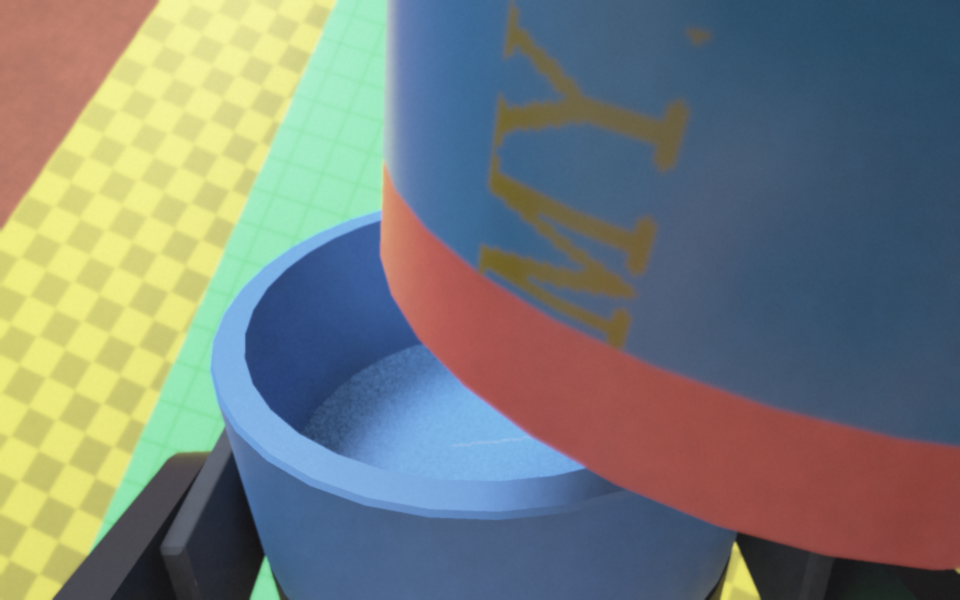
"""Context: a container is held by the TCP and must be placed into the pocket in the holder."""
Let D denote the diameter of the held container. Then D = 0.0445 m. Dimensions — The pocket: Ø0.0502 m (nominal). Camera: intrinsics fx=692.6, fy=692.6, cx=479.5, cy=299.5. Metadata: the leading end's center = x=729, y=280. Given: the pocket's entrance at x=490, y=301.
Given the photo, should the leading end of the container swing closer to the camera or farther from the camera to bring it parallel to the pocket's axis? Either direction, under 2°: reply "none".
none
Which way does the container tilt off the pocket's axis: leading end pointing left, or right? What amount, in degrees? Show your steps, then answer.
Leading end at x=729, y=280
10 mm back along its center line: x=783, y=131
If it were straight, that would be at x=756, y=128
The difference has a component of 27.1 px right
At about 18.63 px/mm, that's 27.1 / 18.63 = 1.5 mm
Its rear end leans asin(1.5 / 10) = 9° that way, so its leading end points left
So: 9° left
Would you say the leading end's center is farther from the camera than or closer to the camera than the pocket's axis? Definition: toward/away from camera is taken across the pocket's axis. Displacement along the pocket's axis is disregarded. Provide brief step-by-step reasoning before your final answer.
Leading end at x=729, y=280, pocket at x=490, y=301
Gap along the axis ≈ 15.7 mm
Pushed straight in, it lands at x=697, y=458
Its miss has a component of 140.6 px closer to the camera
Scale that way ≈ 6.77 px/mm
Offset = 140.6 / 6.77 = 20.8 mm
So: closer
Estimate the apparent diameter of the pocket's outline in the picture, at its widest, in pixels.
494
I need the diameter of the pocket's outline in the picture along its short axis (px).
276
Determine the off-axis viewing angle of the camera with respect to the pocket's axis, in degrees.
58
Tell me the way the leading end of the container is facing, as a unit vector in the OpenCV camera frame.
[-0.10, 0.82, 0.56]
